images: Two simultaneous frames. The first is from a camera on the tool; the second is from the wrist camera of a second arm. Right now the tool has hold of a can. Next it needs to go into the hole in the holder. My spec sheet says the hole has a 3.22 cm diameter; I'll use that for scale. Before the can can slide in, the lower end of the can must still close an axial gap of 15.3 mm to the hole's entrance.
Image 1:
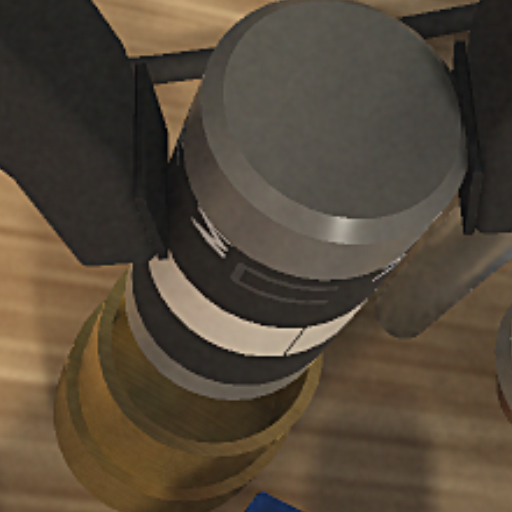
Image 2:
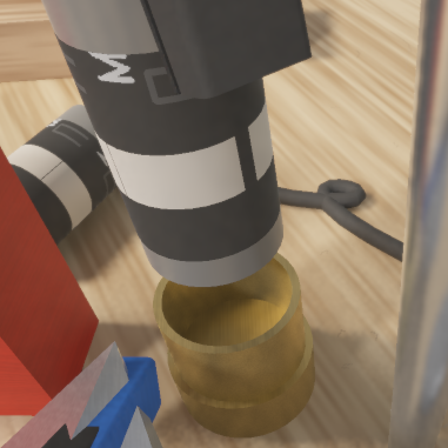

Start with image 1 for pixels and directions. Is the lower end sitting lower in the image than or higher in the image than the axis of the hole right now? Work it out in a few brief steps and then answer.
Lower end at (228, 301), hole at (213, 342)
Gap along the axis ≈ 15.3 mm
Pushed straight in, it lands at (205, 334)
Its miss has a component of 6.0 px toward the top of the picture
Scale that way ≈ 6.02 px/mm
Offset = 6.0 / 6.02 = 1.0 mm
So: Higher
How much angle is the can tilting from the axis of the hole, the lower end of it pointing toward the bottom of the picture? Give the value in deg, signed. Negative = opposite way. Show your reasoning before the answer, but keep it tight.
Lower end at (228, 301)
50 mm back along its center line: (316, 154)
If it were straight, that would be at (328, 154)
The difference has a component of 1.9 px toward the bottom of the picture
At about 7.55 px/mm, that's 1.9 / 7.55 = 0.3 mm
Its top leans asin(0.3 / 50) = 0° that way
So: 0
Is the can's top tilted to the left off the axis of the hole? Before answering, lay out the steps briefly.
Lower end at (228, 301)
50 mm back along its center line: (316, 154)
If it were straight, that would be at (328, 154)
The difference has a component of 12.5 px to the left
At about 8.32 px/mm, that's 12.5 / 8.32 = 1.5 mm
Its top leans asin(1.5 / 50) = 2° that way, so its lower end points to the right
So: Yes
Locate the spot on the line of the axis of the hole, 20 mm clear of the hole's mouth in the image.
(244, 298)
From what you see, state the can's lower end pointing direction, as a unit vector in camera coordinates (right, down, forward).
[-0.33, 0.47, 0.82]
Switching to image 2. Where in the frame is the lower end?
(216, 243)
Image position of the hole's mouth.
(227, 293)
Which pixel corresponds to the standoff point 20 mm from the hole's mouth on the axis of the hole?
(211, 232)
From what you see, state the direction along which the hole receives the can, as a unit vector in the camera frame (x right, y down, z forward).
[0.04, 0.60, 0.80]
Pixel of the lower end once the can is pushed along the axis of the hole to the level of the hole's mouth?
(228, 288)
